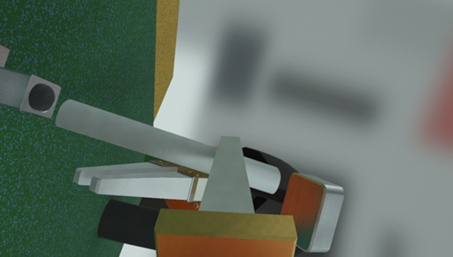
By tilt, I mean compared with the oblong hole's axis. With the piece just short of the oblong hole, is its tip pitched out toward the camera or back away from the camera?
Out toward the camera

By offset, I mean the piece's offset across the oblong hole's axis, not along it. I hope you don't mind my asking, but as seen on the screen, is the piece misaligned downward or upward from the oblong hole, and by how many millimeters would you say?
Downward, 3.8 mm

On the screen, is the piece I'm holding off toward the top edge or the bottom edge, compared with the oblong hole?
bottom

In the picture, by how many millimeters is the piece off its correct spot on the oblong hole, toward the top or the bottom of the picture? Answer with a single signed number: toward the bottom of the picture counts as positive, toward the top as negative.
+3.8 mm

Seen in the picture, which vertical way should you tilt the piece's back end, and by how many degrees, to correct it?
Up, 3.7°

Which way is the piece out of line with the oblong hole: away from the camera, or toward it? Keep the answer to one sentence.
It is out of line toward the camera.

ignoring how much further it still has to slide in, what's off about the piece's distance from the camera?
it's too close
